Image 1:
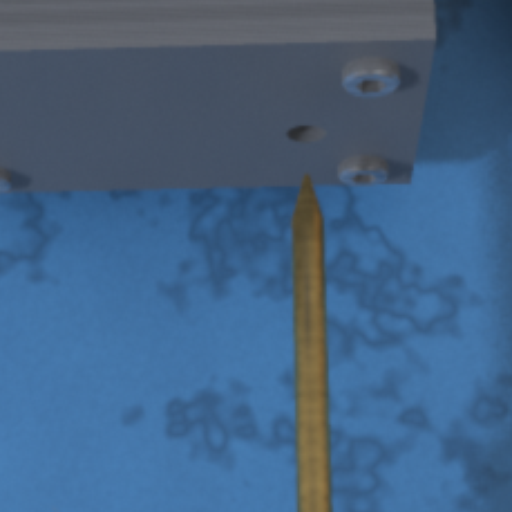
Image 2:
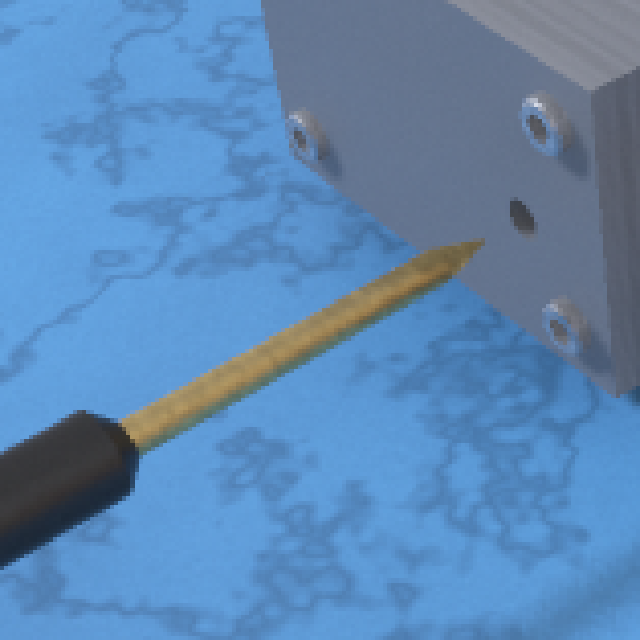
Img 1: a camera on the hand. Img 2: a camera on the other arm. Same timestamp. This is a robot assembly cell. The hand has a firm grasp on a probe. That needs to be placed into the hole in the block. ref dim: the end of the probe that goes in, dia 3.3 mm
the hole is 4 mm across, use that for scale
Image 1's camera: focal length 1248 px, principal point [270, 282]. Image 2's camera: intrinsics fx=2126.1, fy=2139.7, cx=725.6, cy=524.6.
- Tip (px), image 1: [306, 174]
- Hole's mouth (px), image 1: [306, 134]
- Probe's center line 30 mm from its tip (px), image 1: [313, 473]
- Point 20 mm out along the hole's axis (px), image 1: [310, 323]
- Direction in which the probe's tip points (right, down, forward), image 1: [-0.01, -0.95, 0.31]
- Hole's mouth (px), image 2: [522, 220]
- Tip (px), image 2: [482, 241]
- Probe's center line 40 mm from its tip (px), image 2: [86, 463]
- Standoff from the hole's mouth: 4.4 mm
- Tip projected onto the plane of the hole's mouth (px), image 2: [522, 219]
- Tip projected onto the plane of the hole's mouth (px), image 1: [305, 134]

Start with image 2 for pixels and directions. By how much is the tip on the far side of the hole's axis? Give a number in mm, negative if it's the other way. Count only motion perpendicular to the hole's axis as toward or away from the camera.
0.0

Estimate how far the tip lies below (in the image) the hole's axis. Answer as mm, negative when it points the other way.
0.0
